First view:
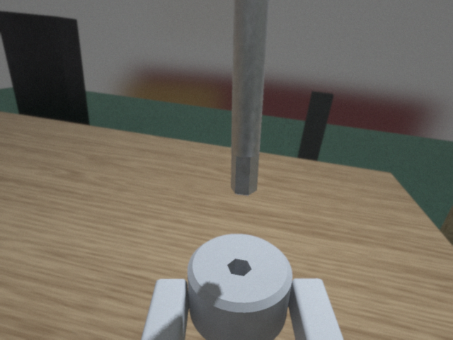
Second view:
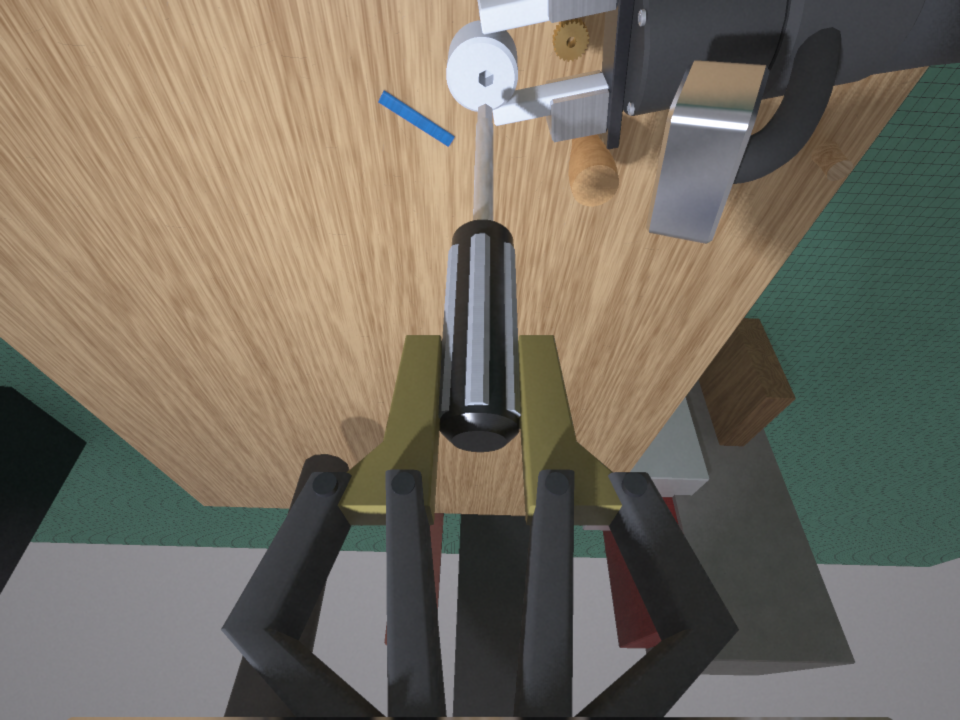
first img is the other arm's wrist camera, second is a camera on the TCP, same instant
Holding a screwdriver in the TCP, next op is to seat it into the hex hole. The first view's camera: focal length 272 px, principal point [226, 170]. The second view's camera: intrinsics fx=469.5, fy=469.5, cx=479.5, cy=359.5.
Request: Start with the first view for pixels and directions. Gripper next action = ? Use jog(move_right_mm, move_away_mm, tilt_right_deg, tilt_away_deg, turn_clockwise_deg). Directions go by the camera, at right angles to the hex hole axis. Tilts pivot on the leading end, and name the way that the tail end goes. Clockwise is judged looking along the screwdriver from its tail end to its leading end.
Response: jog(-0.1, 0.0, 0, 0, 0)
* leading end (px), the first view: [243, 190]
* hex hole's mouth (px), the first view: [239, 267]
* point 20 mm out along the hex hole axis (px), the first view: [242, 206]
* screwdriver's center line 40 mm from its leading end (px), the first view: [251, 1]
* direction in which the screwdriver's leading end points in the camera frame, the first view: [-0.01, 0.91, 0.41]
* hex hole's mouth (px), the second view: [486, 78]
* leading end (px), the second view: [485, 111]
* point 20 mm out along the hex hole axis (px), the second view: [485, 104]
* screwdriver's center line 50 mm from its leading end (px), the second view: [483, 195]
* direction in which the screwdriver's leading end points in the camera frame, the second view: [0.02, -0.85, 0.53]
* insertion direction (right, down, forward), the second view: [0.02, -0.84, 0.54]
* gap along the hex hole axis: 24.5 mm
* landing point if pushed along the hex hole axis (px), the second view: [486, 78]
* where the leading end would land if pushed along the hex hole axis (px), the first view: [239, 267]
